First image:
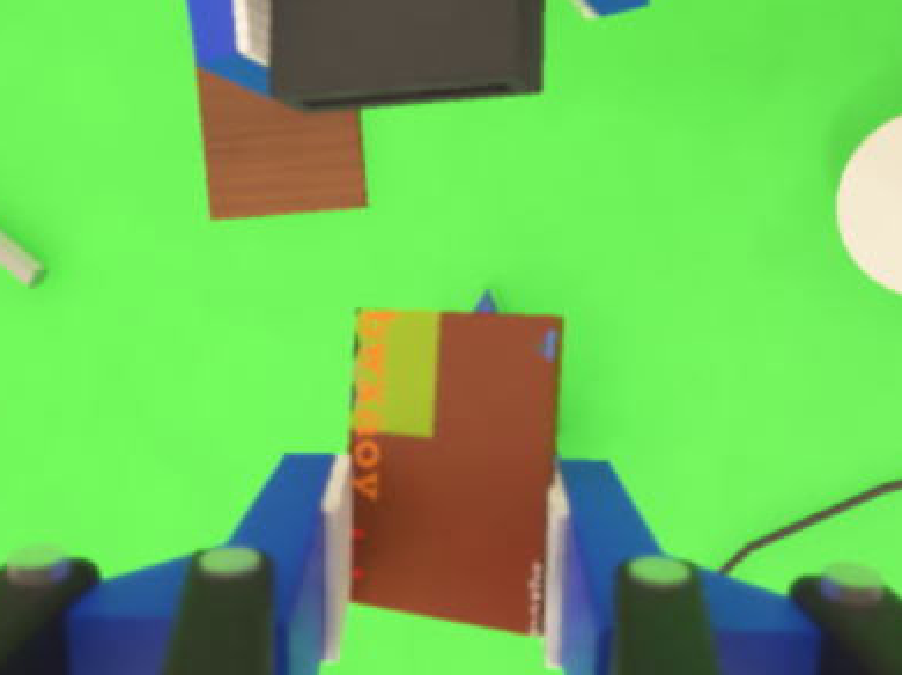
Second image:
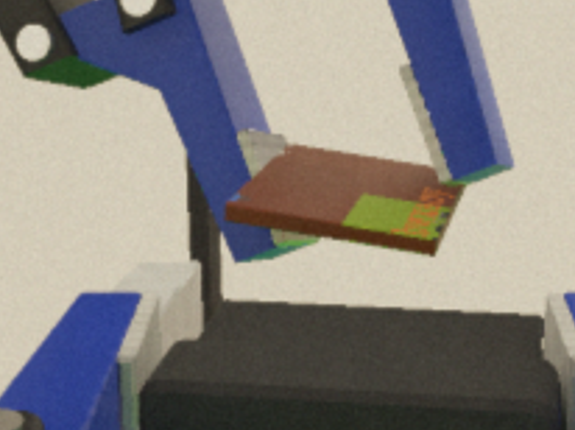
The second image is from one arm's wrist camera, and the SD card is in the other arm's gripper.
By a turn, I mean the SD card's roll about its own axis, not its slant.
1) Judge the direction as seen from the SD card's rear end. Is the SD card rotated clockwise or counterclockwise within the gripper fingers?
counterclockwise

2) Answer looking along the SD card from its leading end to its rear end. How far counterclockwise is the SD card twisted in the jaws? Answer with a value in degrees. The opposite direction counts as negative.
-30

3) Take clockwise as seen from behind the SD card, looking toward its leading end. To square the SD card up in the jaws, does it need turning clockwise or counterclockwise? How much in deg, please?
clockwise, 30 degrees

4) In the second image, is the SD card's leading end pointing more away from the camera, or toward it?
toward

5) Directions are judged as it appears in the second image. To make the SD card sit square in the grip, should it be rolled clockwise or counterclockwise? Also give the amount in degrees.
counterclockwise, 30 degrees
